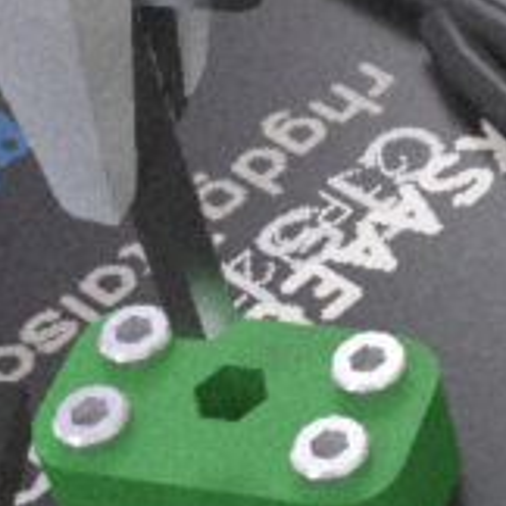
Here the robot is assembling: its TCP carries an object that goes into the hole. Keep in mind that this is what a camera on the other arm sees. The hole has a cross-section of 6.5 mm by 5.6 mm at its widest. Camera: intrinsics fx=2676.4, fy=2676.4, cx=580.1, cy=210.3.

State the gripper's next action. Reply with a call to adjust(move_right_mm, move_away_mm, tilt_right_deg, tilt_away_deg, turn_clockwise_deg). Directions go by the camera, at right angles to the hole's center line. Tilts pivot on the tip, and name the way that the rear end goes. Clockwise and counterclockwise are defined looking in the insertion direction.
adjust(0.1, -0.1, 0, 0, 0)
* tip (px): (203, 319)
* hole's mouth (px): (230, 393)
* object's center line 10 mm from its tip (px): (172, 226)
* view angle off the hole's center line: 45°
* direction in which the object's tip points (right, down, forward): [0.13, 0.71, 0.69]
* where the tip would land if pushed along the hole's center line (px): (229, 392)
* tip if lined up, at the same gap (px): (205, 319)
